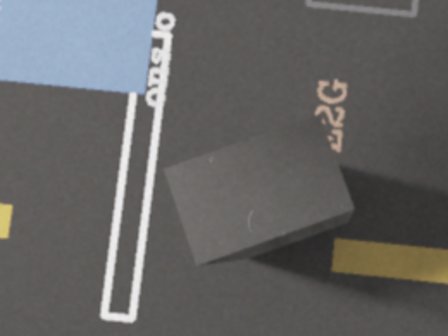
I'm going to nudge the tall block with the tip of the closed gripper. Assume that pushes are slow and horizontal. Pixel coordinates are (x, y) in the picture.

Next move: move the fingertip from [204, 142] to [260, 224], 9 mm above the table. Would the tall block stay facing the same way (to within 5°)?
No.
